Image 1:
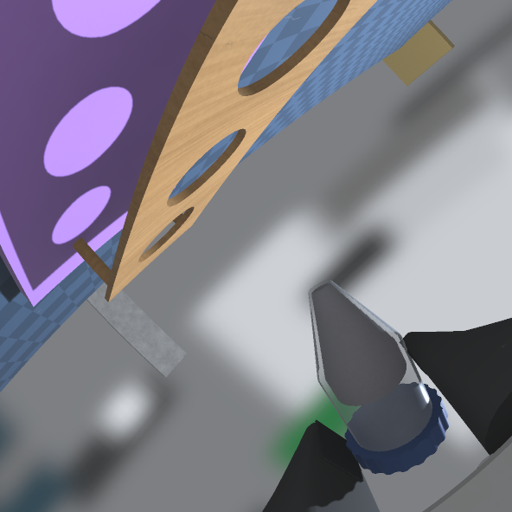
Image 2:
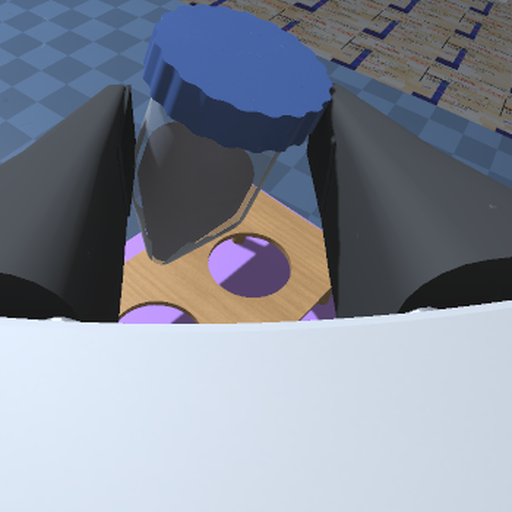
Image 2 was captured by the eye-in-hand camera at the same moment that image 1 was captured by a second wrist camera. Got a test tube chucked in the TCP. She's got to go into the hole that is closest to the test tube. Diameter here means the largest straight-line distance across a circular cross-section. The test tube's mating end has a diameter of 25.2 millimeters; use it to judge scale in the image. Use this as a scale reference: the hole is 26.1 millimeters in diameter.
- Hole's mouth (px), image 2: (157, 339)
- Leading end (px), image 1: (319, 286)
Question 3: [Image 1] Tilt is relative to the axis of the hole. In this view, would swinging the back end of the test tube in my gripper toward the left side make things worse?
Yes
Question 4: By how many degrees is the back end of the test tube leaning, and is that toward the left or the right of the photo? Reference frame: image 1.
14°, toward the left.
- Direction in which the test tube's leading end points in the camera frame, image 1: [-0.50, -0.85, -0.14]
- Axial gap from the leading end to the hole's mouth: 39.5 mm
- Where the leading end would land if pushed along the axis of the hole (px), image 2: (158, 341)
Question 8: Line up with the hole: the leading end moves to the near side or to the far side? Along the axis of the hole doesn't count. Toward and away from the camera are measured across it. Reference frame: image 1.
Far side
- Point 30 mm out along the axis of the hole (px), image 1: (293, 257)
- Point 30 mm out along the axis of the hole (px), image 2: (158, 275)
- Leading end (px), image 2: (160, 253)
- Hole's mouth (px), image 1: (206, 168)
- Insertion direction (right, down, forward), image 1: [-0.69, -0.71, -0.13]
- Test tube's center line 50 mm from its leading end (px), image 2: (236, 77)
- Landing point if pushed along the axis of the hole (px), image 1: (205, 169)
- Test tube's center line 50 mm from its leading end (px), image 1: (395, 423)
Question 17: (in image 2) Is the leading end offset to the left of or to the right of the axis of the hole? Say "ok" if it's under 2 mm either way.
ok
